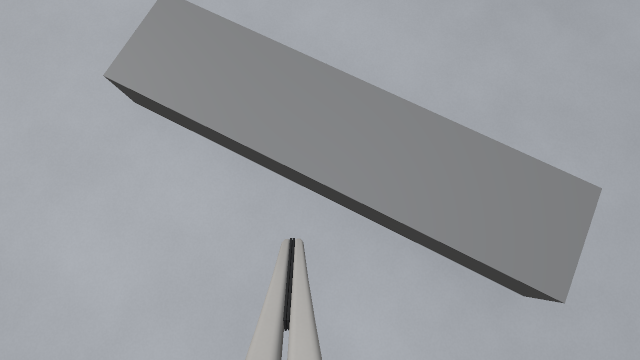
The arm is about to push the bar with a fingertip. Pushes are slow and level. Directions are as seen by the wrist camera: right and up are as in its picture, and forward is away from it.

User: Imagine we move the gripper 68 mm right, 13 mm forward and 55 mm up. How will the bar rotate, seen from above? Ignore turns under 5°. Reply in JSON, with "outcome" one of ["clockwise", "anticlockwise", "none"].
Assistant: {"outcome": "anticlockwise"}

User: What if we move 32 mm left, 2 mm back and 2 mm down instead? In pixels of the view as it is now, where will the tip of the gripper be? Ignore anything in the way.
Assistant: (203, 248)

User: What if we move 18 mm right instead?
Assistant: (340, 242)

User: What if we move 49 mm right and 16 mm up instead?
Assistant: (424, 200)
